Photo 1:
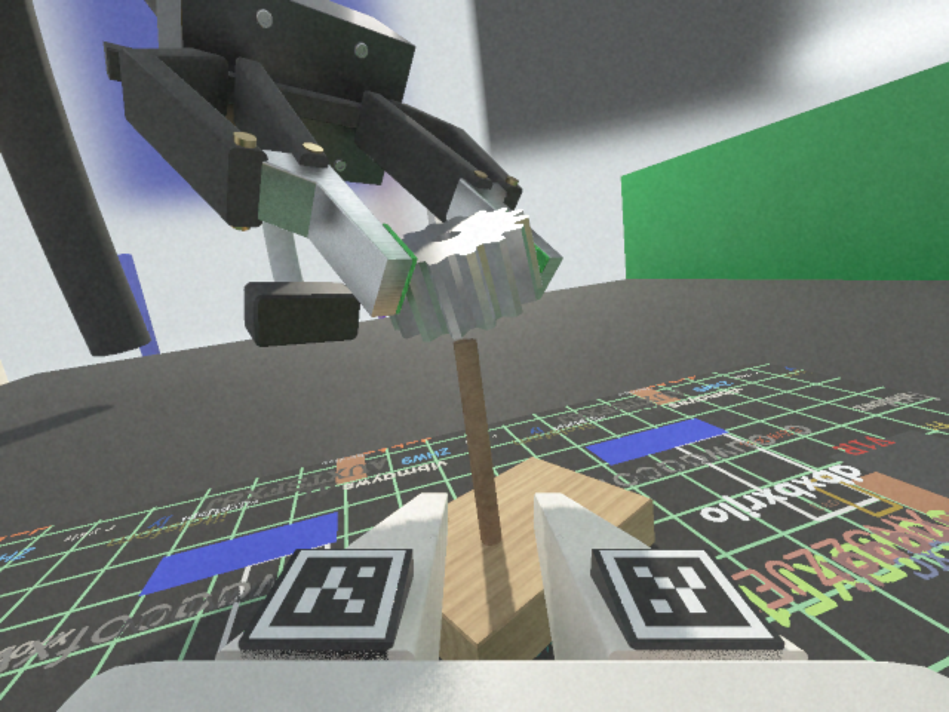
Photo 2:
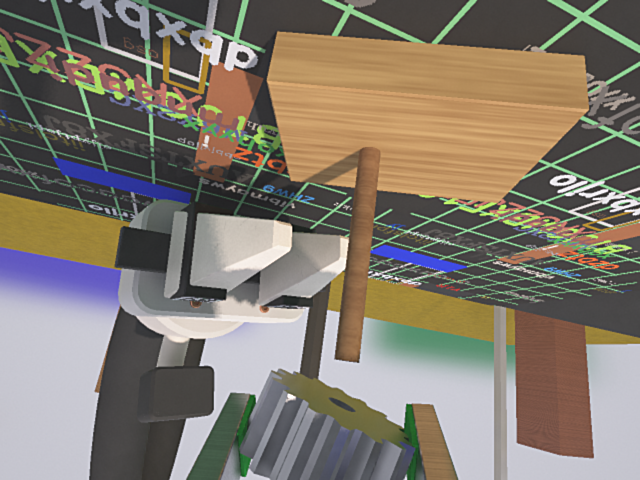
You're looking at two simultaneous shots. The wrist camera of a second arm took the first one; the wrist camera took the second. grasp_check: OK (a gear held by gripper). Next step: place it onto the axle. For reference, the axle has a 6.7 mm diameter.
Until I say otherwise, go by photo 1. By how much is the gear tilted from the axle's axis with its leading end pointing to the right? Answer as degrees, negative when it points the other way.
8.7

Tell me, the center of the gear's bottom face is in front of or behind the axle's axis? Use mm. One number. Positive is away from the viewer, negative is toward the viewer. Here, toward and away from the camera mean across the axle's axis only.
-2.3

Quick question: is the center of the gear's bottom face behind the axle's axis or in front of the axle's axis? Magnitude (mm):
2.3 mm in front

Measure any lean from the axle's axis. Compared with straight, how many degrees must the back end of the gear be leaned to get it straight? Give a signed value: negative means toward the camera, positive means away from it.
+16.4°

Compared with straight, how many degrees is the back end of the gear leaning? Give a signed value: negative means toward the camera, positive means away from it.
-16.4°

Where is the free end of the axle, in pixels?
(464, 341)

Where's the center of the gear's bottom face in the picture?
(466, 302)

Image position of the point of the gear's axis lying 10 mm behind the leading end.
(456, 267)

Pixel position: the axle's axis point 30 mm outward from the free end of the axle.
(450, 231)

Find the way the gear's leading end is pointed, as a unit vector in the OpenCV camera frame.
[0.26, 0.84, 0.48]

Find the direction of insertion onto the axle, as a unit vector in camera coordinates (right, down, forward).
[0.13, 0.97, 0.22]

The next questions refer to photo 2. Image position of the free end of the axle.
(346, 361)

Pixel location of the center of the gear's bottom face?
(341, 404)

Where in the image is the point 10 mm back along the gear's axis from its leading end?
(326, 441)

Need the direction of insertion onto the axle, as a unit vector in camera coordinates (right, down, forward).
[0.14, -0.94, 0.31]

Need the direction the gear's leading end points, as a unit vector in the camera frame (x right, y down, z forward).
[0.41, -0.90, 0.15]

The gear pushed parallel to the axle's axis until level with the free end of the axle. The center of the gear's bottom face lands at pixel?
(346, 361)

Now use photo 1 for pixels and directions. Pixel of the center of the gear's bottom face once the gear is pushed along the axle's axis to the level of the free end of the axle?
(471, 341)
